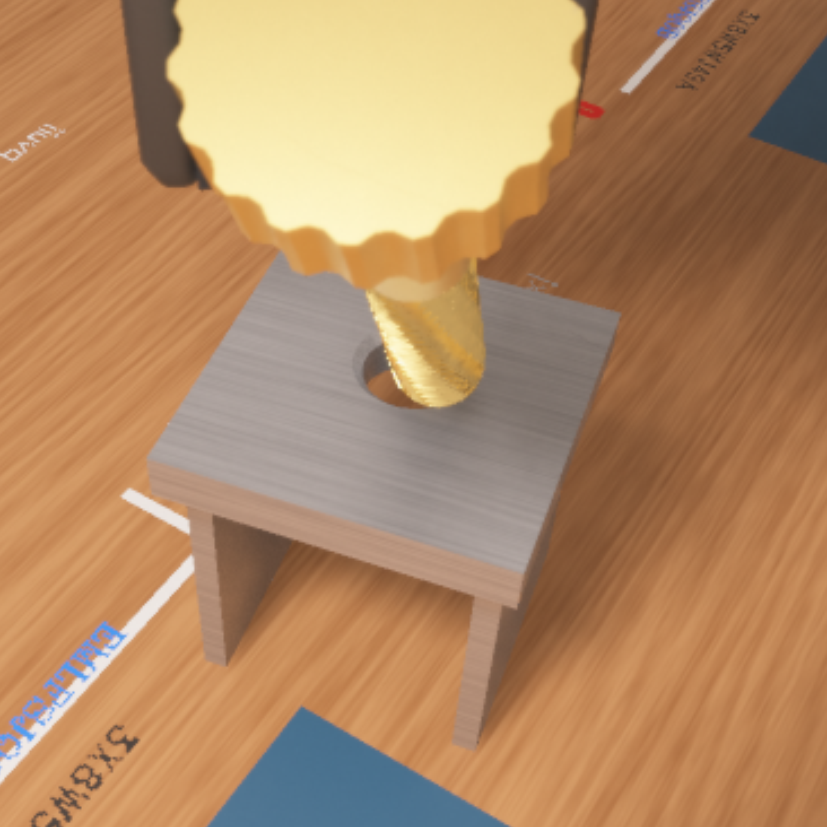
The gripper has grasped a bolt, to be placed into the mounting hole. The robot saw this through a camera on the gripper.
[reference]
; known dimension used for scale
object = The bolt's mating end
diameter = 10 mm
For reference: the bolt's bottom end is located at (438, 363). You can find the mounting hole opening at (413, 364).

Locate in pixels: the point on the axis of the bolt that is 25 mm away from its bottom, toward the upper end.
(422, 284)
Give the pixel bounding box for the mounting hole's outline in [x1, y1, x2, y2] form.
[362, 330, 464, 401]
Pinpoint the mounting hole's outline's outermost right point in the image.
(464, 369)
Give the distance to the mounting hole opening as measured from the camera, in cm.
14.6 cm
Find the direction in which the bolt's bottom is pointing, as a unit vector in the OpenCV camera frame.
[0.13, 0.16, 0.98]
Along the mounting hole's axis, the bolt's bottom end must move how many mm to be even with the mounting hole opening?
2.5 mm
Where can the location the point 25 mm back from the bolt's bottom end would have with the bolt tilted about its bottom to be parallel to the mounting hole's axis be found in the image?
(458, 165)
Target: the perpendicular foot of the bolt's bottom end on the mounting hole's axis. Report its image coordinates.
(414, 348)
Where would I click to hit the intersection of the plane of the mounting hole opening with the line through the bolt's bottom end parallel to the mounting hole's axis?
(437, 380)
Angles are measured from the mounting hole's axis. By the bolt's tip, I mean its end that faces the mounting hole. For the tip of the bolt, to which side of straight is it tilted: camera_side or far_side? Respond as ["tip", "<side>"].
["tip", "far_side"]
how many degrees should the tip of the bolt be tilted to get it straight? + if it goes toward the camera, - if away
+30°
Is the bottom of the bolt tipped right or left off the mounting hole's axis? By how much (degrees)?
Right, 5 deg
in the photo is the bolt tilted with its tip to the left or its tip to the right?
right
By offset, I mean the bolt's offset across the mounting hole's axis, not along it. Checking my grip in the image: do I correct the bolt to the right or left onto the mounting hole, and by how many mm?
Left, 2.7 mm
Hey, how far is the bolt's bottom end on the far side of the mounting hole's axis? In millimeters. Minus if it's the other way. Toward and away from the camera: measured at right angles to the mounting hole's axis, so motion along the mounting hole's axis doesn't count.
-2.1
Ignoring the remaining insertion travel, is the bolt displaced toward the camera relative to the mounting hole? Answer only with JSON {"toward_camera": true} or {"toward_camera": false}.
{"toward_camera": true}
